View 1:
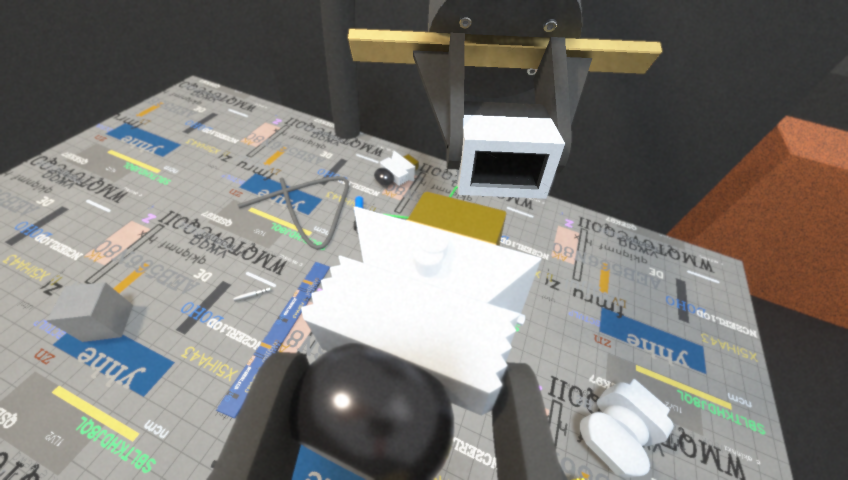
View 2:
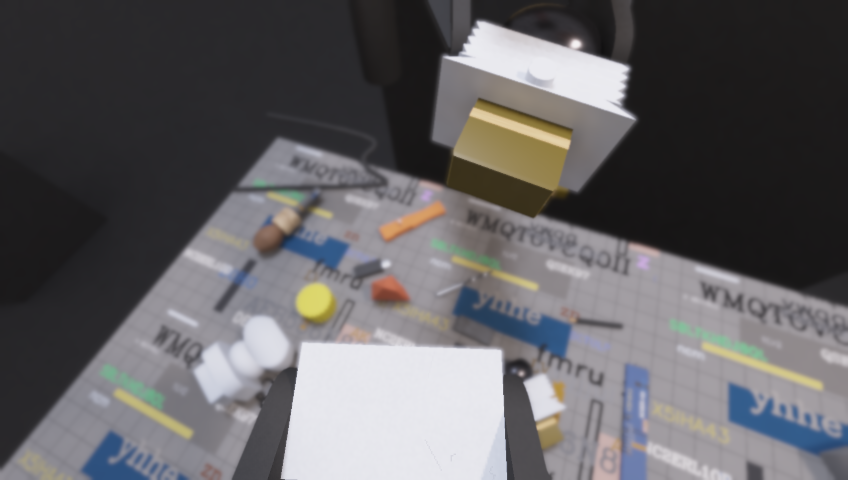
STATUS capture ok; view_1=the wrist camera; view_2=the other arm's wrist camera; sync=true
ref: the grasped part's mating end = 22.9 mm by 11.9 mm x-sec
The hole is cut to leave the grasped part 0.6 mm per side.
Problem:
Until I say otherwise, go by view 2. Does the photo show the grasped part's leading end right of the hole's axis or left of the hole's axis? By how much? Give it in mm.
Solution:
right, 19.2 mm

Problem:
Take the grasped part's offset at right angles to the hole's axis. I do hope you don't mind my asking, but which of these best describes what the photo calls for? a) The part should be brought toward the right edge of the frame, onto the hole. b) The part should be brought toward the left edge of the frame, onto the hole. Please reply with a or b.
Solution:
b
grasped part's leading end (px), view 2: (495, 188)
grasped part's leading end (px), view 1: (463, 215)
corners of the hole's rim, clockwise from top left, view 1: (477, 153), (546, 156), (536, 187), (472, 184)

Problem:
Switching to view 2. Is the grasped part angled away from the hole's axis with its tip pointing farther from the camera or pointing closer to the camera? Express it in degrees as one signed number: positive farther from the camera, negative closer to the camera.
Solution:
-8

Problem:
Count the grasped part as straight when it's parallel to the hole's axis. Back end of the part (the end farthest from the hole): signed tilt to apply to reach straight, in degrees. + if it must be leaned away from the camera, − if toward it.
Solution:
-8°
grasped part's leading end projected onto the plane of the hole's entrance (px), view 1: (458, 153)

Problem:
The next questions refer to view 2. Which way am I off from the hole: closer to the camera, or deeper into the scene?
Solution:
Closer to the camera.

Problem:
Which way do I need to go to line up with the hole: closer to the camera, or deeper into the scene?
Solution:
Deeper into the scene.
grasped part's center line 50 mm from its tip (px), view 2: (544, 58)
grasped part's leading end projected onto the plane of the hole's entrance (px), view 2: (503, 352)

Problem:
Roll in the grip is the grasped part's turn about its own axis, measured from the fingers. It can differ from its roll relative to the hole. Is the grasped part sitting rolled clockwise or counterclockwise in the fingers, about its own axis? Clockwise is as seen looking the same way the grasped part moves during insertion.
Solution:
counterclockwise
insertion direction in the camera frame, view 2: [-0.03, 0.93, -0.36]
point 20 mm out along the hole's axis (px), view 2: (409, 257)
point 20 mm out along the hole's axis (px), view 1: (517, 204)
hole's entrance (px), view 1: (508, 170)

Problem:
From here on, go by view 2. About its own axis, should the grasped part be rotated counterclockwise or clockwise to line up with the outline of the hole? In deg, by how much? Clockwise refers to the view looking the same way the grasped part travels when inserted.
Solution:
clockwise, 2°
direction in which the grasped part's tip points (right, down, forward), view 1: [0.38, -0.70, 0.60]
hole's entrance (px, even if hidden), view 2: (404, 350)
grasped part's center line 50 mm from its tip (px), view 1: (383, 388)

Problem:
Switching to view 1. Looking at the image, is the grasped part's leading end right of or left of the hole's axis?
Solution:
left

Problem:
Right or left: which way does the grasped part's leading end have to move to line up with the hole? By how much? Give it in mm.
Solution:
right, 16.0 mm
